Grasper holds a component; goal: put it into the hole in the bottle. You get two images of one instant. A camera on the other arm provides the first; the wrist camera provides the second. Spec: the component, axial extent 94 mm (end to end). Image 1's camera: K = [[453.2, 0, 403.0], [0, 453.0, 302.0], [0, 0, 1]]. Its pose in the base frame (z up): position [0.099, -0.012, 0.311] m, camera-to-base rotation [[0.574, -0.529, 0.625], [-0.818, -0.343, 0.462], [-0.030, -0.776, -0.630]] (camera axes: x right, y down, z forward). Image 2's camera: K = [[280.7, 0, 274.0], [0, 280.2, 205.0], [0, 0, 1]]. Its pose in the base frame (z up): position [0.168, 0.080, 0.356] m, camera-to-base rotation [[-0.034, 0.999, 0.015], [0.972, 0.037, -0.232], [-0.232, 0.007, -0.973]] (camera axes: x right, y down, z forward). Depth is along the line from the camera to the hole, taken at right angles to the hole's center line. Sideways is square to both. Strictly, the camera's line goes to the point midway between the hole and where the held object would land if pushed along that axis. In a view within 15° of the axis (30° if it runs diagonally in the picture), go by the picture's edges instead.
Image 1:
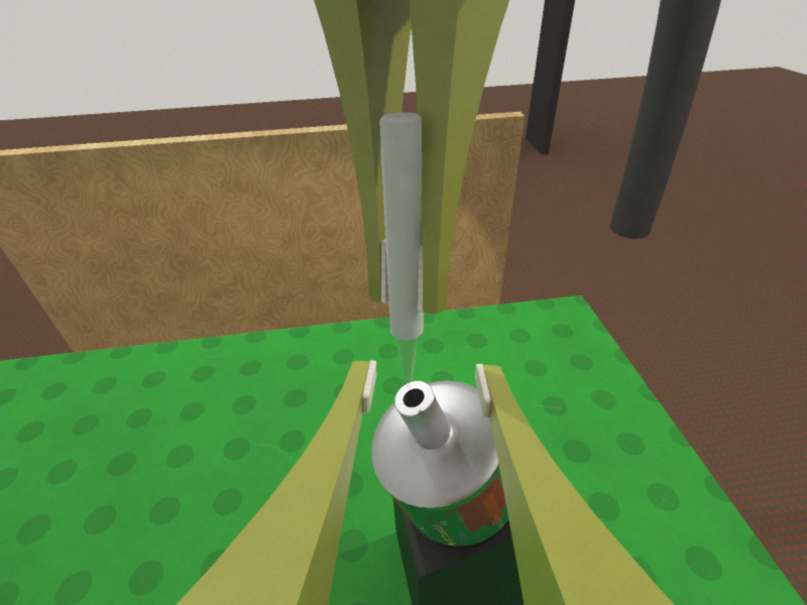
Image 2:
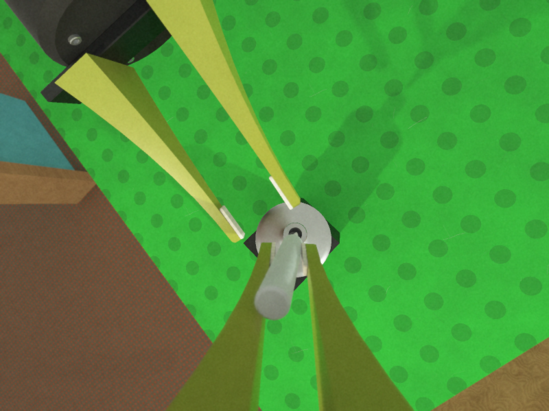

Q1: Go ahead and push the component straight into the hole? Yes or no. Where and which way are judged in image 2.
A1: No. Swing the component's back end 8° right and 19° up in the image, pivoting on its tip. Then slide it straight in.

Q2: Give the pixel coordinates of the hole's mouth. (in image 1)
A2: [413, 397]

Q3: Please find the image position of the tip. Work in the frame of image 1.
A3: [408, 387]

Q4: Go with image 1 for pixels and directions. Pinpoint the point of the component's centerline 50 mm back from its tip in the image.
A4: [404, 265]

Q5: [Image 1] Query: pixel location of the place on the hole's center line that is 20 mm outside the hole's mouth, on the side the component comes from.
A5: [396, 366]

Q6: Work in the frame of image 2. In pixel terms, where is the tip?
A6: [296, 233]

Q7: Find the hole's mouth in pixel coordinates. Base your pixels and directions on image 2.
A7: [295, 234]

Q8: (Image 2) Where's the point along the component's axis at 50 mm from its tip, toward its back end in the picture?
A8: [287, 258]

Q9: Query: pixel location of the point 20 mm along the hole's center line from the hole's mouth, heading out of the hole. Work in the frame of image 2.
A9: [297, 230]

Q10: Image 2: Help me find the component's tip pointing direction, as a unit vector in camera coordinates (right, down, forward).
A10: [0.15, -0.13, 0.98]

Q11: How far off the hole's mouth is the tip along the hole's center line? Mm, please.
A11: 6.1 mm

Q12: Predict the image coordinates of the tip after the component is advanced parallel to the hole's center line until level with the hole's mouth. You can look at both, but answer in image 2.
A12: [295, 234]

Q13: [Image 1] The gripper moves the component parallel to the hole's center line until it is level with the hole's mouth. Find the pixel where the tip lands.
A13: [413, 397]

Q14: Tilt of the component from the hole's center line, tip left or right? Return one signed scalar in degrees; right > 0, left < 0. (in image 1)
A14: -20

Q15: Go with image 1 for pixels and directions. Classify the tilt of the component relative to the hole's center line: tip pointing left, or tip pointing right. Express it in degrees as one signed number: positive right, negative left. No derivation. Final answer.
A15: -20
